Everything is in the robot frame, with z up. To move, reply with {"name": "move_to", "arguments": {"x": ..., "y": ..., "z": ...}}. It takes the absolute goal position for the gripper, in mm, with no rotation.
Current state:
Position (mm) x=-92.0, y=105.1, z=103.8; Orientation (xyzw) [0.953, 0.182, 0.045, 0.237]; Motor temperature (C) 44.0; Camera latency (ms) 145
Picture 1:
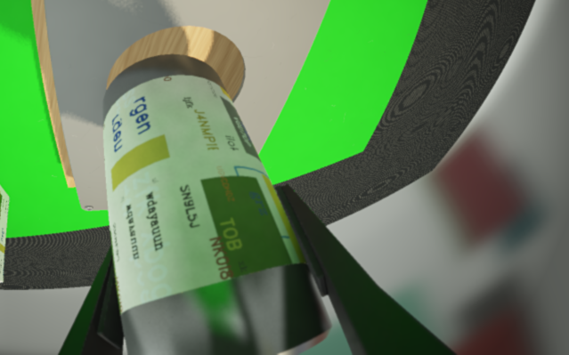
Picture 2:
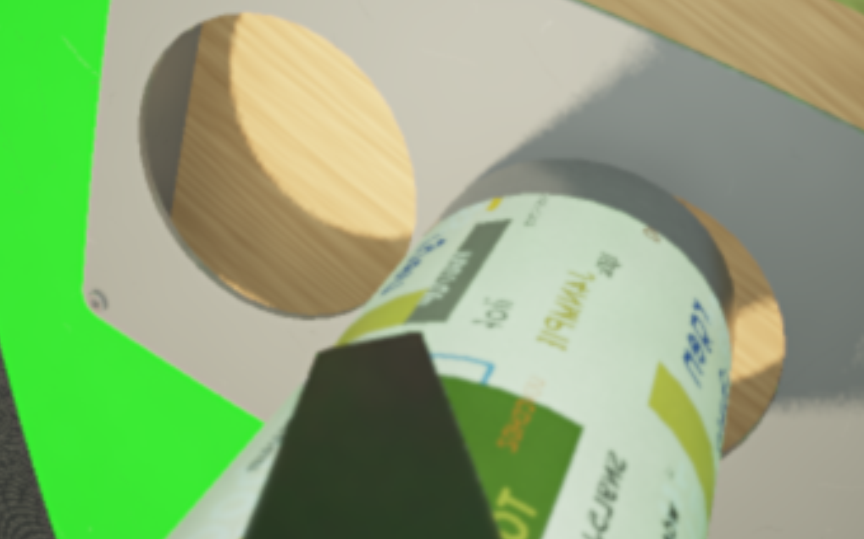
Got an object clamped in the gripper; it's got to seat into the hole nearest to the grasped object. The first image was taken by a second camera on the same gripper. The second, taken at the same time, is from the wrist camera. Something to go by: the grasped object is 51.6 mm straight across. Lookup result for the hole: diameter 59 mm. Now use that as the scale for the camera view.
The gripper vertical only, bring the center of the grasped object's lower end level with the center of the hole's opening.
{"name": "move_to", "arguments": {"x": -92.0, "y": 105.1, "z": 102.7}}
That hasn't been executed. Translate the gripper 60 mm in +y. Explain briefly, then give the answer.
Now at x=-92.0, y=105.1, z=103.8
Move by x=0.0, y=60.0, z=0.0
x: -92.0 + 0.0 = -92.0
y: 105.1 + 60.0 = 165.1
z: 103.8 + 0.0 = 103.8
Final answer: {"name": "move_to", "arguments": {"x": -92.0, "y": 165.1, "z": 103.8}}
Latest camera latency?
145 ms
